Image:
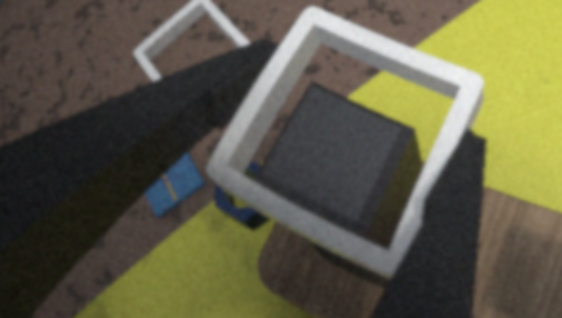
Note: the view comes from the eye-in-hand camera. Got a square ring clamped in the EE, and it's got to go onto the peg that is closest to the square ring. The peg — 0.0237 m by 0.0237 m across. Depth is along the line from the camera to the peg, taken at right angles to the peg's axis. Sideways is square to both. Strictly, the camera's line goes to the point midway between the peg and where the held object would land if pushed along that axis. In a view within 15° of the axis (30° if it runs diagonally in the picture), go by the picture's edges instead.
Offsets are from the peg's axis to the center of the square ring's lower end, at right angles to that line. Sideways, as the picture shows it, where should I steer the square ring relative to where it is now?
Further left

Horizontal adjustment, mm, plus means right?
-3.9 mm

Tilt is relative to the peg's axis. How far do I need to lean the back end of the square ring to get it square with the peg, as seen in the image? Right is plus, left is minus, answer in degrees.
2°

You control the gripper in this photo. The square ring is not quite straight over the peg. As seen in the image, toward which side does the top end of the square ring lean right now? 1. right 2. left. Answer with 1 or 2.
2

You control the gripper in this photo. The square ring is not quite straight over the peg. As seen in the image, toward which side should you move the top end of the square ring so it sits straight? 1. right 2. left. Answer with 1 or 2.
1
